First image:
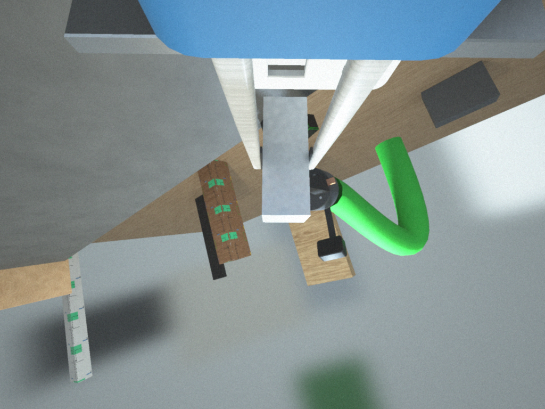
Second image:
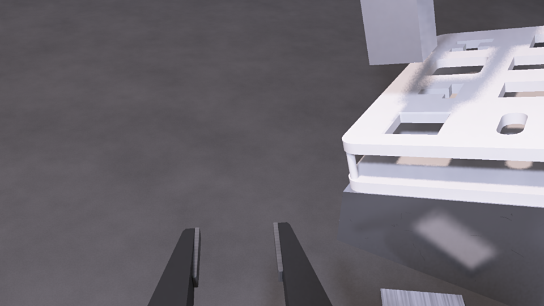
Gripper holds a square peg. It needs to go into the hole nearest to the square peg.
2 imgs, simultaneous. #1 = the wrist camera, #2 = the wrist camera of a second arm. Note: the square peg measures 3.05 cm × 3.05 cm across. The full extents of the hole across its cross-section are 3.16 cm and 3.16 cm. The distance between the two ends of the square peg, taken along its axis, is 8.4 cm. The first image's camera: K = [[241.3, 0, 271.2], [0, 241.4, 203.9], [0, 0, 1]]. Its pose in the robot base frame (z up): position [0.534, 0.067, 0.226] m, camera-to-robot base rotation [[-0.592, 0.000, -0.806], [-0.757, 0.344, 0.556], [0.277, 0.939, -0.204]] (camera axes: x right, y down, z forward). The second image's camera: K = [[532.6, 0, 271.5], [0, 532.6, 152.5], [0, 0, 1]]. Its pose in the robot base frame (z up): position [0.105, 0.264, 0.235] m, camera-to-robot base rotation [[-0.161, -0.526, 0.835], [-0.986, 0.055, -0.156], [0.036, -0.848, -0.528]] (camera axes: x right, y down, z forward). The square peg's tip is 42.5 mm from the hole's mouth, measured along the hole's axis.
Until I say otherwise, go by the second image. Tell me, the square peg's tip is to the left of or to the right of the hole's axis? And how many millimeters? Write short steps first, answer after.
Tip at (403, 55), hole at (416, 122)
Gap along the axis ≈ 42.5 mm
Pushed straight in, it lands at (411, 122)
Its miss has a component of 5.0 px to the left
Scale that way ≈ 1.7 px/mm
Offset = 5.0 / 1.7 = 2.9 mm
Answer: left, 2.9 mm
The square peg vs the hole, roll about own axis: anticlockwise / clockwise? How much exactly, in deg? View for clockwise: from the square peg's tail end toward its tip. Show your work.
Across its tip, its midline runs from (378, 56) to (430, 53)
Matched to the hole, that would run from (378, 56) to (430, 53)
So it's rolled about 0°
Answer: 0°
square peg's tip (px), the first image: (283, 109)
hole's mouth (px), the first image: (287, 62)
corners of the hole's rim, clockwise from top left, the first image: (267, 45), (310, 45), (304, 77), (267, 76)
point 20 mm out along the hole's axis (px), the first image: (287, 84)
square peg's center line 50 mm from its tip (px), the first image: (284, 171)
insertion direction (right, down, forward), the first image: [0.00, -0.98, 0.21]
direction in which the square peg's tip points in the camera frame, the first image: [0.00, -0.98, 0.21]
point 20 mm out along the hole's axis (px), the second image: (413, 91)
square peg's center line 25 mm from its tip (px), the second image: (398, 12)
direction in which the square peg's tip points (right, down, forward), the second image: [0.21, 0.89, 0.39]
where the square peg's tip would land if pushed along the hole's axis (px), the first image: (283, 62)
